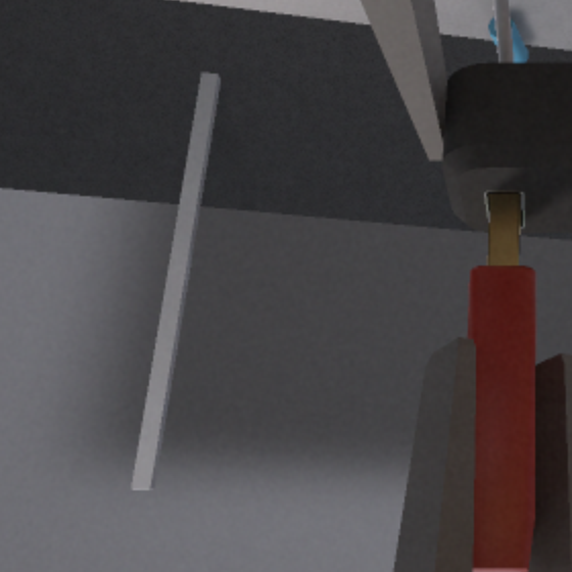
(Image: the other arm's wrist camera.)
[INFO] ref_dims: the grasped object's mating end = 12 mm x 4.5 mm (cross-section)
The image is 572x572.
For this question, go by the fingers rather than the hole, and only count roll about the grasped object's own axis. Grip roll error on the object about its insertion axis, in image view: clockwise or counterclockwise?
counterclockwise
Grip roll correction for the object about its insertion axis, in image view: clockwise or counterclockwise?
clockwise
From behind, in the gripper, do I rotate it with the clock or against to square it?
with
